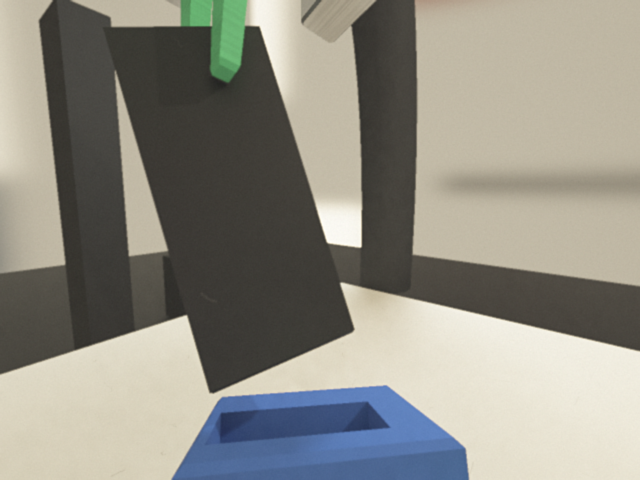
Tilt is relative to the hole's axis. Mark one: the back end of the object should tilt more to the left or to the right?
right
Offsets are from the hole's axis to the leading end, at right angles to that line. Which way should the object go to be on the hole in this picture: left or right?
right
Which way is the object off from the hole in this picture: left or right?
left
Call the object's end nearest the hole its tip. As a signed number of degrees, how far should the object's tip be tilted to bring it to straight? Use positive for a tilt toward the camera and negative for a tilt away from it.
+7.2°
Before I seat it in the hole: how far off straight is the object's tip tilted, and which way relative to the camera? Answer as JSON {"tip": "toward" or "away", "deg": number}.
{"tip": "away", "deg": 7.2}
